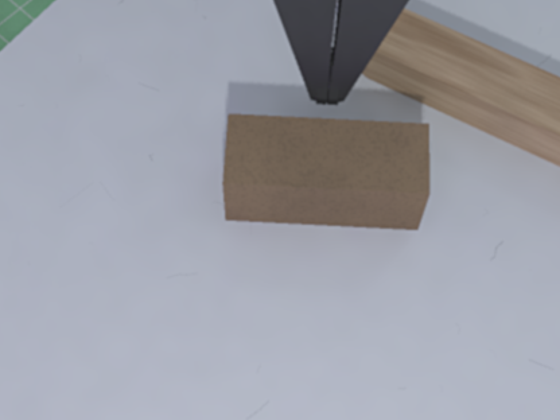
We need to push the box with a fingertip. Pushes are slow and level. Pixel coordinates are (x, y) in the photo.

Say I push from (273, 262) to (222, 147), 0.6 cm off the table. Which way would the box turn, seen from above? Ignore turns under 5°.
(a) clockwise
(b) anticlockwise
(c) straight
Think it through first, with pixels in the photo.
In the photo, it goes mostly up.
The center of mass is at (324, 173). Projected to the push's height, it's at (323, 185).
The push's line passes left of the center of mass.
Pushing up, left of the center of mass, turns it clockwise.
Answer: a
